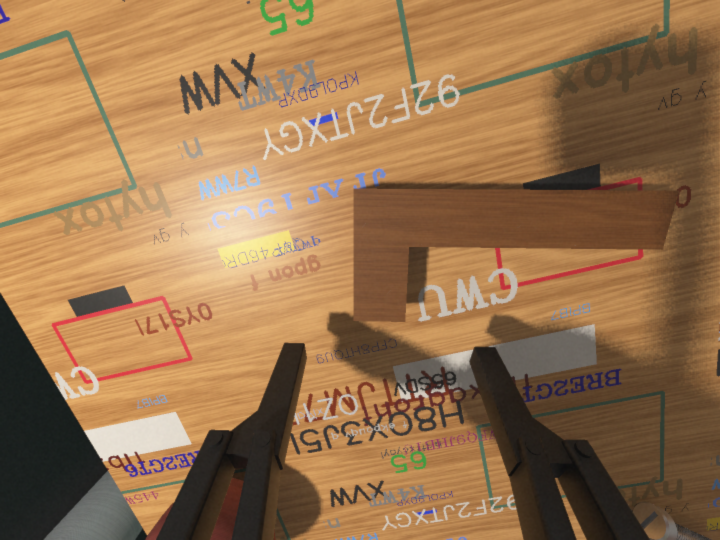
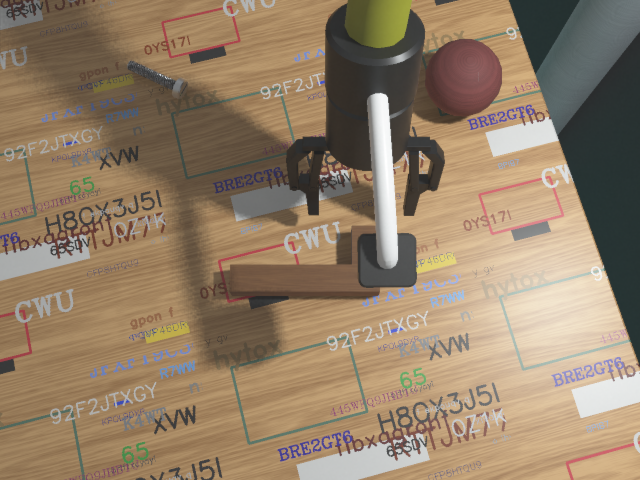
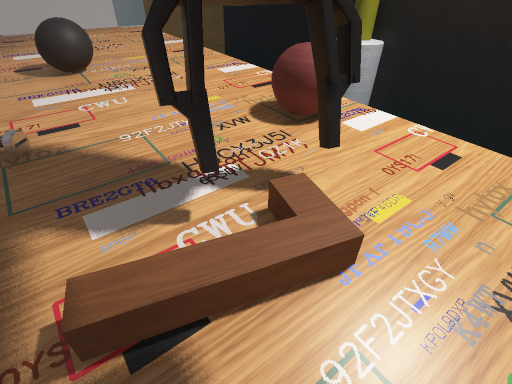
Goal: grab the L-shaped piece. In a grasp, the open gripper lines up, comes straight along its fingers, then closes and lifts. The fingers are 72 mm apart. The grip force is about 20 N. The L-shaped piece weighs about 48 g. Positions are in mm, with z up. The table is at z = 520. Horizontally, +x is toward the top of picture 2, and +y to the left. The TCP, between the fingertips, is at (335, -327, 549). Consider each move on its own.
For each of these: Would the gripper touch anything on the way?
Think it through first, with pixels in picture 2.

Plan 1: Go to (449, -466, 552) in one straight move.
Path of the gripper's tip: (361, 210) to (516, 86)
Height above the table: 29 mm to 32 mm
After 139 mm, a finger hits the ball at (442, 97).
Answer: Yes.

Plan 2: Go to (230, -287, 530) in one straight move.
Path of the gripper's tip: (361, 210) to (314, 336)
Height above the table: 29 mm to 10 mm
After 49 mm, a finger hits the L-shaped piece at (288, 264).
Answer: Yes.
